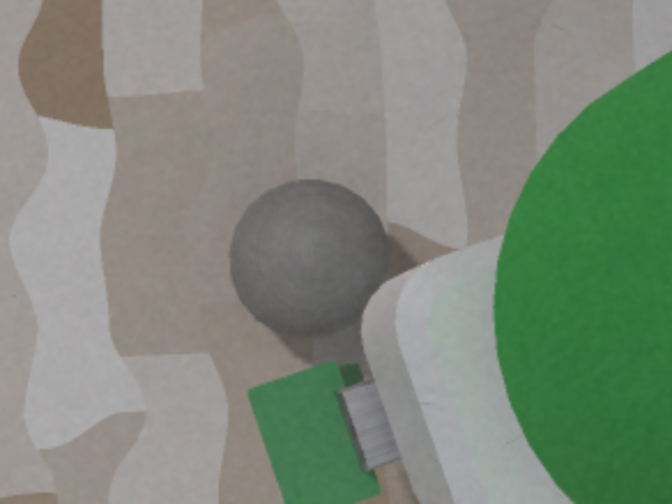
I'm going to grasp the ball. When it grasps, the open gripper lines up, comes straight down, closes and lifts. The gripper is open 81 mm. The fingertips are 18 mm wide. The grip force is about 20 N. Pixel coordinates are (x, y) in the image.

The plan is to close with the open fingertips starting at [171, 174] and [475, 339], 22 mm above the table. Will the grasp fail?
No.
